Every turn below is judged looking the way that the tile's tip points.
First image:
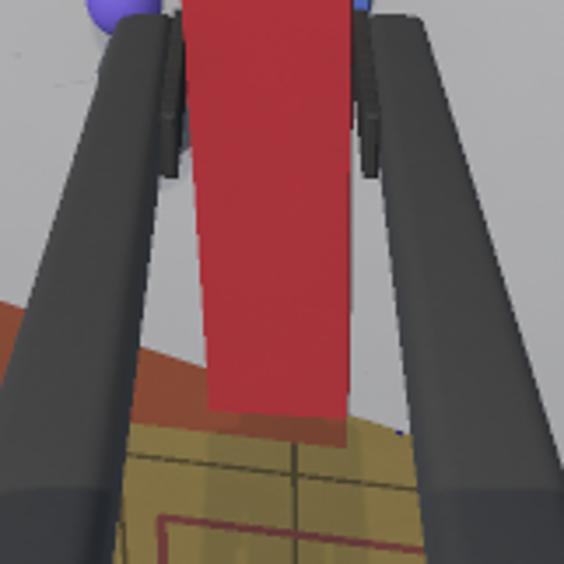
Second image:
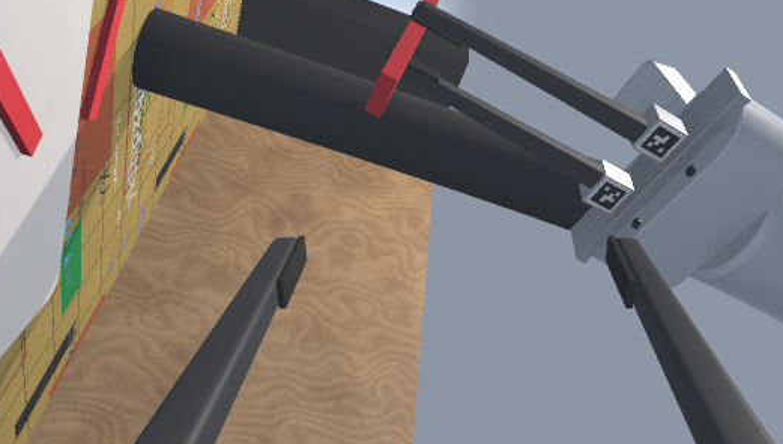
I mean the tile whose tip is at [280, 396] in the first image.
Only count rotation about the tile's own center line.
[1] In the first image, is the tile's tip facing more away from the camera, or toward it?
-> Away
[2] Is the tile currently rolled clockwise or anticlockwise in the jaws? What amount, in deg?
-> 6 degrees clockwise
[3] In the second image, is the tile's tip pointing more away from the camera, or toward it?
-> Toward
